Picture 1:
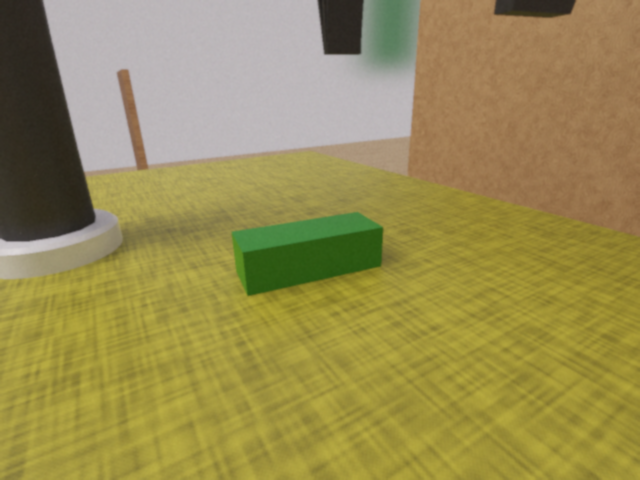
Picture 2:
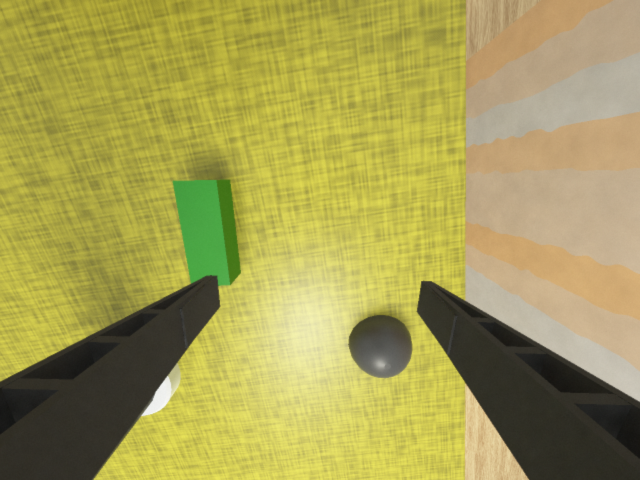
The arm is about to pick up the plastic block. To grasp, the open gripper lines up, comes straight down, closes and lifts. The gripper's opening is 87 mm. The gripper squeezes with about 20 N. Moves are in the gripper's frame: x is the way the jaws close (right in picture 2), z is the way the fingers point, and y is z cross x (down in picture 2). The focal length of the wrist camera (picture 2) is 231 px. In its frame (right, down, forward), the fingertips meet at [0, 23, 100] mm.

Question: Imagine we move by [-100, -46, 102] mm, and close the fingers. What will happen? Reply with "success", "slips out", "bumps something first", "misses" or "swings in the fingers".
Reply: success

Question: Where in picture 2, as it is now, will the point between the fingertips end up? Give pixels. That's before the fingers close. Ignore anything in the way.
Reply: [198, 178]
